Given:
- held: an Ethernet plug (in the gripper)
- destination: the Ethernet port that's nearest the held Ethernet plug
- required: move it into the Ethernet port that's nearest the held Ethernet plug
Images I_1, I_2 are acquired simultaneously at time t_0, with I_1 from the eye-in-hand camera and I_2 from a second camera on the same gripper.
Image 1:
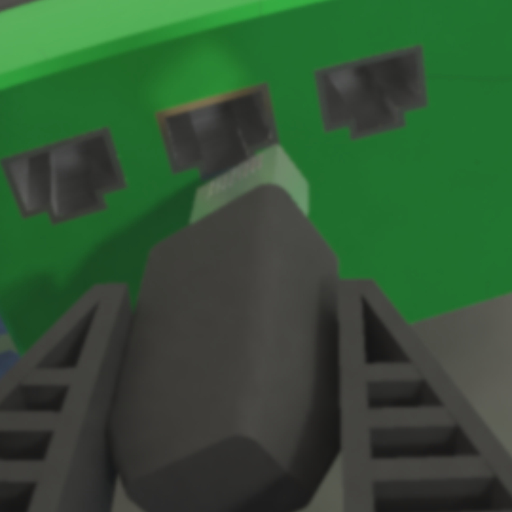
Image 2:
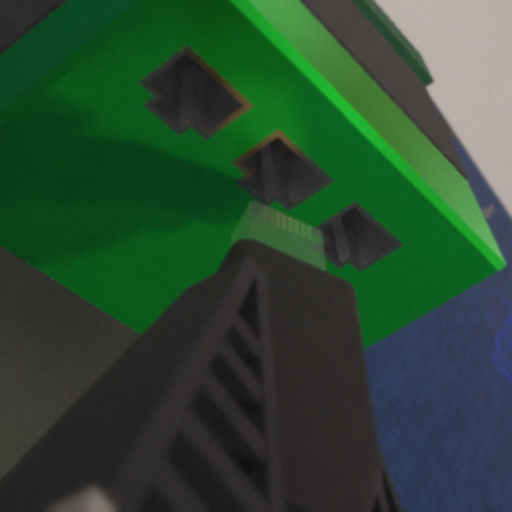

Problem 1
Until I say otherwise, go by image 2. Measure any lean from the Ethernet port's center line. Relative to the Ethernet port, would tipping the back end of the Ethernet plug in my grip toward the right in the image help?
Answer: Yes
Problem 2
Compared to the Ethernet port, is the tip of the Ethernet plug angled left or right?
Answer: Right.
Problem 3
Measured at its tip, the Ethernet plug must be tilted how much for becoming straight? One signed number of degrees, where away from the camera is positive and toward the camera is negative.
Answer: -14°
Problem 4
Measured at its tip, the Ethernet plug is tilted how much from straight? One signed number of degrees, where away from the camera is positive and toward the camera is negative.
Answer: +14°
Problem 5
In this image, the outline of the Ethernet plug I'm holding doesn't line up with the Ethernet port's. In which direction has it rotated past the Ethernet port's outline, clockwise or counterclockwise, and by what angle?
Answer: Counterclockwise, 24°.
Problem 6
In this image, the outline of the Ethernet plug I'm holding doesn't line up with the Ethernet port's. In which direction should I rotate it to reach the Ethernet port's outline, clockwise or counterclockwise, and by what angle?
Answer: Clockwise, 24°.
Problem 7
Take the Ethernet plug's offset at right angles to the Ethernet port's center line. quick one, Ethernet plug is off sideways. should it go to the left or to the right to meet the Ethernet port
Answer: to the right
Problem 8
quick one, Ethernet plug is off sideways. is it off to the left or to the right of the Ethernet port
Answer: to the left
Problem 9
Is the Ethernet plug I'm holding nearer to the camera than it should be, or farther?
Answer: It's farther than it should be.
